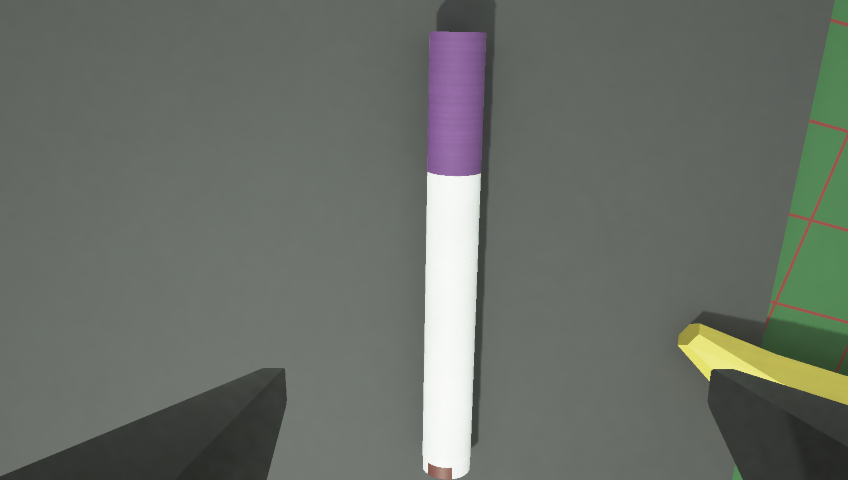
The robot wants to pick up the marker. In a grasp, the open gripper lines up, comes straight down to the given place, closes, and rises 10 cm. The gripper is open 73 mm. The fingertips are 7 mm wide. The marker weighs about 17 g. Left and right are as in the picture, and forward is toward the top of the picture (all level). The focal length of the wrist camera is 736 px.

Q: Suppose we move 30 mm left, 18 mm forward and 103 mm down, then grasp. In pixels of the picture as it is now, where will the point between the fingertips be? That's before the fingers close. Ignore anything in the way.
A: [370, 173]

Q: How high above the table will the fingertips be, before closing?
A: 6 mm

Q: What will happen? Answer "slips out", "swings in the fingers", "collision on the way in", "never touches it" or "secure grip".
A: secure grip
